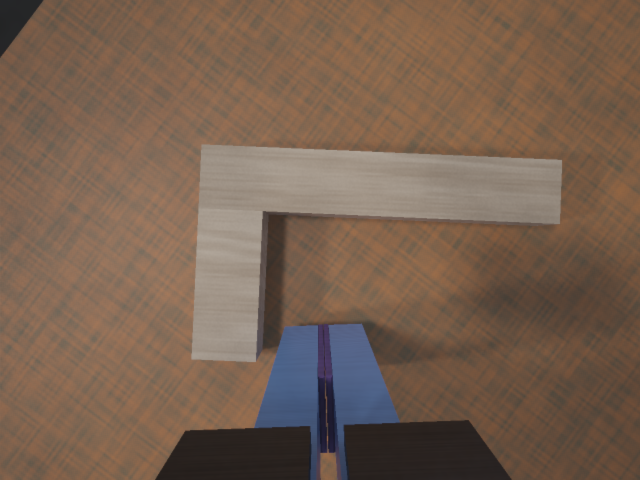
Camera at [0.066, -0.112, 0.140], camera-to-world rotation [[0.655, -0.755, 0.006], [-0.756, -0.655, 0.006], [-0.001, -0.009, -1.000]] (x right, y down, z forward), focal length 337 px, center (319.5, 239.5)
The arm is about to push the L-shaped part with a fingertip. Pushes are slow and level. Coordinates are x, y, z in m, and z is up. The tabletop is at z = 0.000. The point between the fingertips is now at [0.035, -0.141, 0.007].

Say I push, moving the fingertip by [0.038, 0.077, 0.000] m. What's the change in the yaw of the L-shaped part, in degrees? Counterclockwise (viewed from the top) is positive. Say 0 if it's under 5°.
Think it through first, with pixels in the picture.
The push goes from [324, 351] to [238, 149].
In the picture, it goes mostly up.
The center of mass is at [334, 215].
The push's line passes left of the center of mass.
Pushing up, left of the center of mass, turns it clockwise.
Answer: -36

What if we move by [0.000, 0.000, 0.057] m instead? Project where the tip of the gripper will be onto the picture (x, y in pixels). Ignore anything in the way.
[327, 433]
